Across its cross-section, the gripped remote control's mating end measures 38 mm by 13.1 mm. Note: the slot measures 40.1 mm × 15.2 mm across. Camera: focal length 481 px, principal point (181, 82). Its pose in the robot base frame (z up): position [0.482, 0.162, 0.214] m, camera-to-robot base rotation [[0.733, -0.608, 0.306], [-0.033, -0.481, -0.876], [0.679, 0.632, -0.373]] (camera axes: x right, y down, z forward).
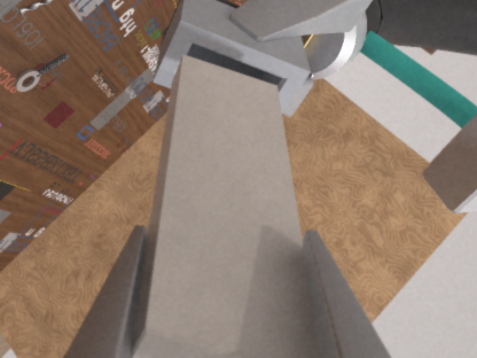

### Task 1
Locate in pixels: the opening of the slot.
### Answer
(230, 77)
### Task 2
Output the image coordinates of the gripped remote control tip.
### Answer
(224, 82)
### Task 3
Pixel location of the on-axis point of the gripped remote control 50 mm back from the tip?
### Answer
(224, 176)
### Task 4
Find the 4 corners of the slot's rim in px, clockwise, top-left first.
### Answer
(192, 44), (282, 80), (265, 107), (177, 74)
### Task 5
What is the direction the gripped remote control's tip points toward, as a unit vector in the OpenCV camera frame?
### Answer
[0.07, -0.56, 0.83]
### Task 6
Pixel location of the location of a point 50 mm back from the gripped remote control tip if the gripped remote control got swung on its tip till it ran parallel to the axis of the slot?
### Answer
(224, 176)
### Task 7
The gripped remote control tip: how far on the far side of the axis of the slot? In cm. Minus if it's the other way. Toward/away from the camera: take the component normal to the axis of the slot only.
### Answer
-0.52
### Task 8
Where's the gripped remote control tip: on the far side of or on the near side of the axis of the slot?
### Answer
Near side
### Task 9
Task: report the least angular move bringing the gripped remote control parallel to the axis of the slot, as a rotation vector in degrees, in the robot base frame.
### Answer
[0, 0, 0]
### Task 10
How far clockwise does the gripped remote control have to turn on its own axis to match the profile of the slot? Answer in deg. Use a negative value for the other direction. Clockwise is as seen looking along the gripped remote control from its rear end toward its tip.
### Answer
3
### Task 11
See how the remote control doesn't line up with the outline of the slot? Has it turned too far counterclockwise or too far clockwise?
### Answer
counterclockwise
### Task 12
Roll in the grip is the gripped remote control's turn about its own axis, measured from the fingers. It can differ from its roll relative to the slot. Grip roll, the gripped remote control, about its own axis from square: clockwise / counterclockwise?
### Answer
Clockwise
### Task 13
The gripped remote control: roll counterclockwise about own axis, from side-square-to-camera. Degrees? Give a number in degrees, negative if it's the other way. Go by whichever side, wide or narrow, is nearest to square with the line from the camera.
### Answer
-22
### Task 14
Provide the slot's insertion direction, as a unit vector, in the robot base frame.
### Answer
[0.65, -0.46, -0.61]
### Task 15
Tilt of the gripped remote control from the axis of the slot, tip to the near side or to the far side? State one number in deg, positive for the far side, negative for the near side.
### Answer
0
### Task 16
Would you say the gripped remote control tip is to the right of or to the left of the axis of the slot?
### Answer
Left
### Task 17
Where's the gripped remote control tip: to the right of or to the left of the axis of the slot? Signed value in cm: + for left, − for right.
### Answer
0.23
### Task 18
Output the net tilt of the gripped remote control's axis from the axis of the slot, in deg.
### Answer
0°
